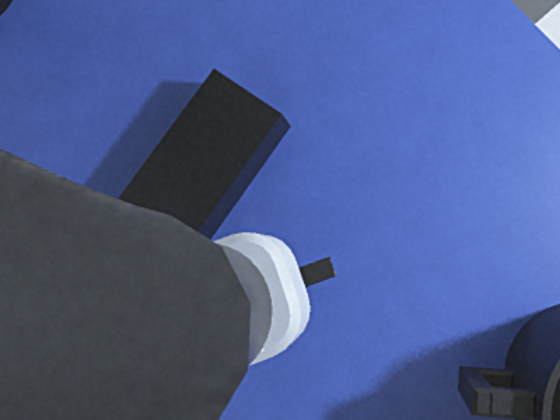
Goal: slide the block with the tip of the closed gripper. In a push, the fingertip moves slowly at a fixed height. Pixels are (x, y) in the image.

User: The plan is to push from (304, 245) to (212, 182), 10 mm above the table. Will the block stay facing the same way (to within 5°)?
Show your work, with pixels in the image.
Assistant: In the image, it goes mostly left.
The center of mass is at (206, 164).
The push's line passes below the center of mass.
Pushing left, below the center of mass, turns it clockwise.
Answer: No
